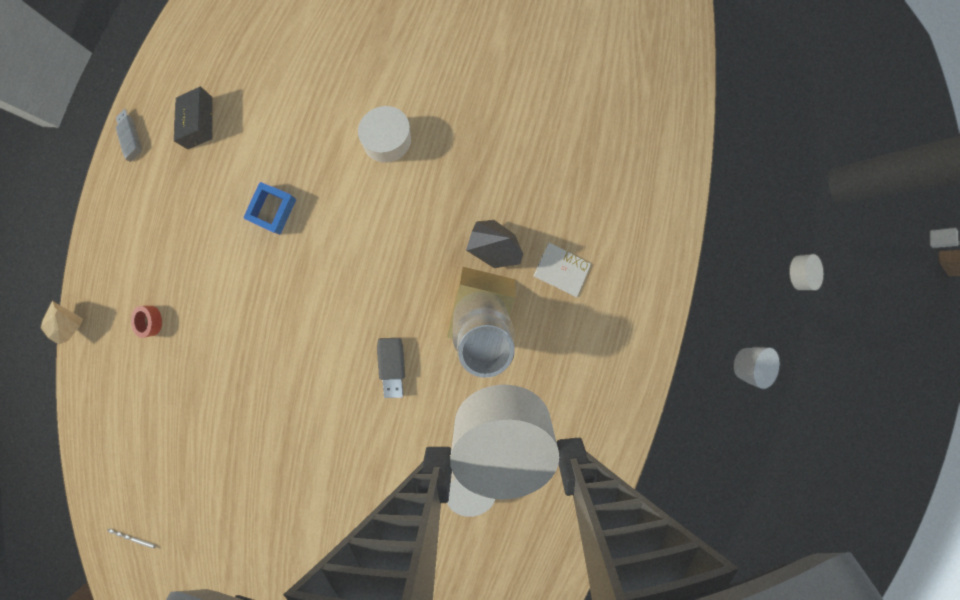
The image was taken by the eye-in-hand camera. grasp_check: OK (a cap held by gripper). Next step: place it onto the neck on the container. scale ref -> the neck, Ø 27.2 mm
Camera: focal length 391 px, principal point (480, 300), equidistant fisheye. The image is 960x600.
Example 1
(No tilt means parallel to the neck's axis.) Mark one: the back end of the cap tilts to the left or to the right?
left
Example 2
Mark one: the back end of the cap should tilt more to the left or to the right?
right
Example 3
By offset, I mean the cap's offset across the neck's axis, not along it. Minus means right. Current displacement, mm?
-1.5 mm
